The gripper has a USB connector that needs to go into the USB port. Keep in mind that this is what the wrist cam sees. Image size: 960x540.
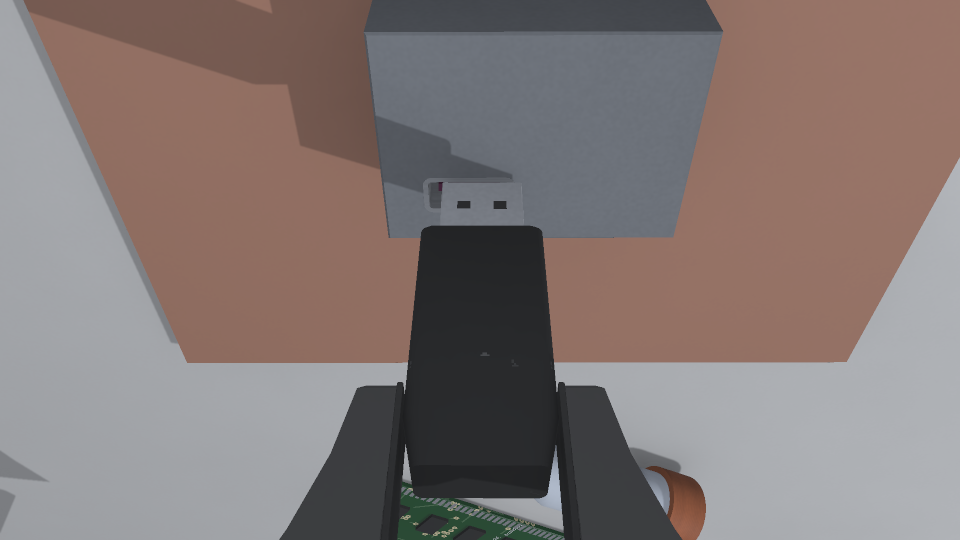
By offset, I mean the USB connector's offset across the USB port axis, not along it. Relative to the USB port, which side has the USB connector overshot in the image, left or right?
Right

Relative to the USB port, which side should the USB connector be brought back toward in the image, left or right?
Left

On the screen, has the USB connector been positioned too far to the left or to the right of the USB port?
It has been positioned too far to the right.

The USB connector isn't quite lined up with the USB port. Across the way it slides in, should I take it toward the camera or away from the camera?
away

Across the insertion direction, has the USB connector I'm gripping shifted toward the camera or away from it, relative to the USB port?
It has shifted toward the camera.

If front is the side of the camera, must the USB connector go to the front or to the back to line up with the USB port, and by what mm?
To the back, 1.3 mm.
